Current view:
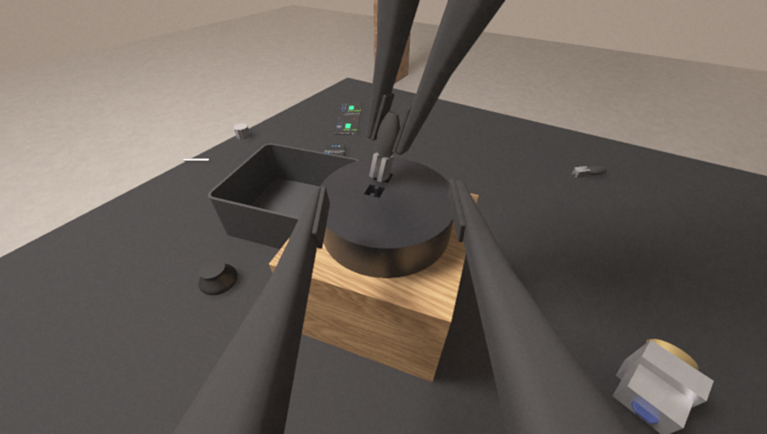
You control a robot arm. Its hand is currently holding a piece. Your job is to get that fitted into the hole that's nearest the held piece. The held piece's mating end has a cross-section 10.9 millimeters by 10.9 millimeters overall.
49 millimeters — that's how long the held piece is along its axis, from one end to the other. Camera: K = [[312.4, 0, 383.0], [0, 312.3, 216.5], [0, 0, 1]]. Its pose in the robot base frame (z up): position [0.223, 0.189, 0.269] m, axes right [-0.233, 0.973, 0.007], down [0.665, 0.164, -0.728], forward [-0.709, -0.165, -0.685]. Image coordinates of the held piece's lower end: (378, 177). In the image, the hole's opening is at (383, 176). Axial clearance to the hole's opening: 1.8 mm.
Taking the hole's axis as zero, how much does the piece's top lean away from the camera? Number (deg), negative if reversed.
9

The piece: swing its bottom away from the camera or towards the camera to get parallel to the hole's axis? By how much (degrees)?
Away, 9°

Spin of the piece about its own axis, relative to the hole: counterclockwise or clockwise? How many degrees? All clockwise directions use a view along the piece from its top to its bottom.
Unclear from this view: probably between 25° clockwise and 3° counterclockwise. A closer look or another angle would help.

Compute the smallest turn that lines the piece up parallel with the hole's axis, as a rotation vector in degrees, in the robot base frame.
[9, 11, 0]

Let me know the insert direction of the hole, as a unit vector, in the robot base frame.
[0.00, 0.00, -1.00]

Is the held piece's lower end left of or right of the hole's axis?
Left

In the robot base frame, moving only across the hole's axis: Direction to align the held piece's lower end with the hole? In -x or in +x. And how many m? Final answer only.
-x, 0.004 m

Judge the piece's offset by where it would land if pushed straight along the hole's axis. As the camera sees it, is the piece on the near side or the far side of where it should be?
the near side

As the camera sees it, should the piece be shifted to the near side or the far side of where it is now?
the far side

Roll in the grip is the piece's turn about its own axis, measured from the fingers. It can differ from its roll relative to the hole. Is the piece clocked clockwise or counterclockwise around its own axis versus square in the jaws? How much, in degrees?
Can't tell exactly from this view: somewhere between 8° clockwise and 20° counterclockwise. A closer look or another angle would help.

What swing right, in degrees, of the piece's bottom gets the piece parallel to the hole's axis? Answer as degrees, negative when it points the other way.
12

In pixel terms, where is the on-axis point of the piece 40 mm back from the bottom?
(390, 126)

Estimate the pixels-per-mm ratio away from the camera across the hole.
0.8

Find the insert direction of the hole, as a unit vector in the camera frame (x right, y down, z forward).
[-0.01, 0.73, 0.69]

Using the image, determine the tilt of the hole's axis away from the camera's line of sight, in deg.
54°

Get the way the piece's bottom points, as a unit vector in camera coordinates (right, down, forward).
[-0.21, 0.81, 0.55]

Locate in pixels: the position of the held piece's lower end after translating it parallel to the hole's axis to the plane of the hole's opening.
(378, 179)

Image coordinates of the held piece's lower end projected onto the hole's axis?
(383, 174)

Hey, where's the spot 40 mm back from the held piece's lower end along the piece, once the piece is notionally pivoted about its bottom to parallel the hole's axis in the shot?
(378, 128)
